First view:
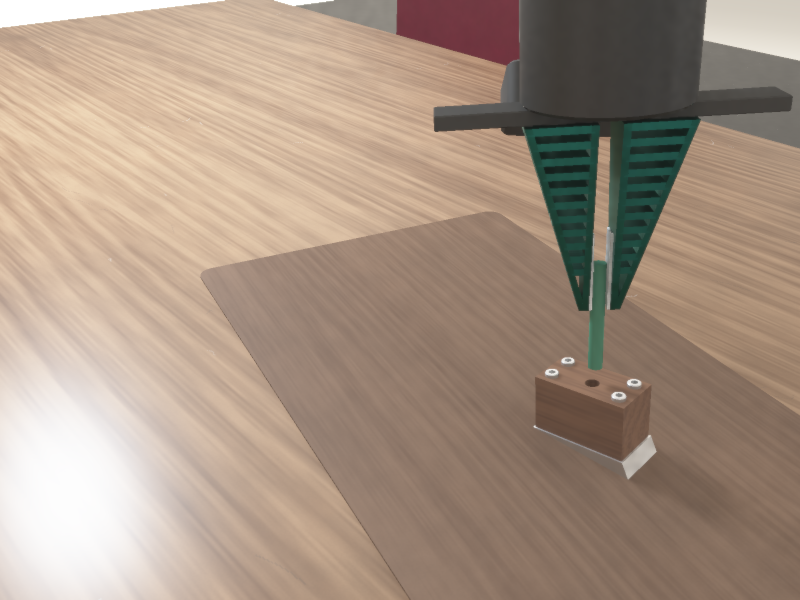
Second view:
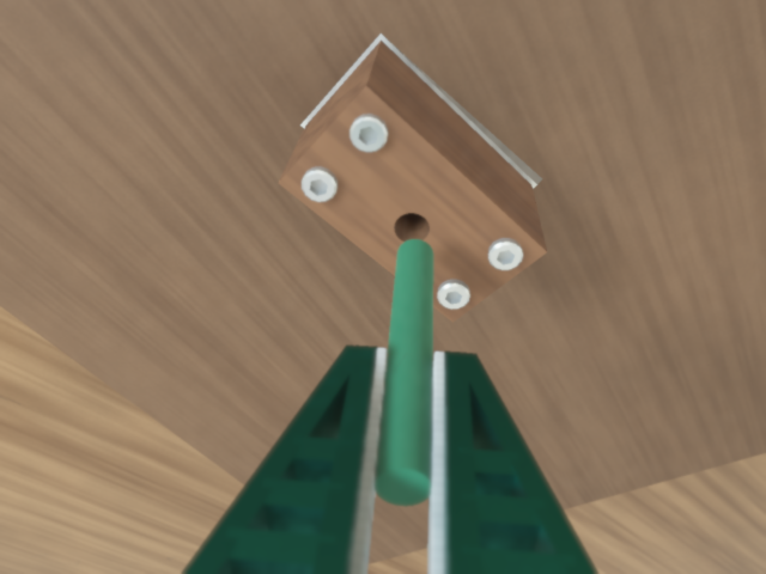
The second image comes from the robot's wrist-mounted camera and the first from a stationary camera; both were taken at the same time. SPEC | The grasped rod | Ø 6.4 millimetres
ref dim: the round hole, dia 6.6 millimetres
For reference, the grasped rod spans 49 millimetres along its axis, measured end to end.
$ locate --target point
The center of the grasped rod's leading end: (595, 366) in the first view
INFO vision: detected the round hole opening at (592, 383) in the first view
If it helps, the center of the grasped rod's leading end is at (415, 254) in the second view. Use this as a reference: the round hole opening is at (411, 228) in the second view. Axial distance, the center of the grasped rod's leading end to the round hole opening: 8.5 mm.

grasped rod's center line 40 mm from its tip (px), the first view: (598, 283)
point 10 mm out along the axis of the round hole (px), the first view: (592, 363)
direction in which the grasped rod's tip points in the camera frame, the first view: [0.06, 0.92, 0.39]
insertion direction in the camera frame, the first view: [0.08, 0.90, 0.42]
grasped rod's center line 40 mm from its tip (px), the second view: (406, 424)
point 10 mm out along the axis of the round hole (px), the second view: (409, 258)
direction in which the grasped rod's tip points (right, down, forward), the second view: [0.07, -0.56, 0.82]
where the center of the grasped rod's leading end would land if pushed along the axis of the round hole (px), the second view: (417, 229)
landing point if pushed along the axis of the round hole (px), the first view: (594, 383)

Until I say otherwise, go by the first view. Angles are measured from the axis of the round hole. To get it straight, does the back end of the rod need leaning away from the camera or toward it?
Toward the camera

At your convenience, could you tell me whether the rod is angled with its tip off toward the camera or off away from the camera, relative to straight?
Toward

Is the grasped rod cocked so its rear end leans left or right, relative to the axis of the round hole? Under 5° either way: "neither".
neither

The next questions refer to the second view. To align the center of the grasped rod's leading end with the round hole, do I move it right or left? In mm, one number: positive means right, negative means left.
-1

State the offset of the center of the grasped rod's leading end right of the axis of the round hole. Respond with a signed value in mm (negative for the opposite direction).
+1
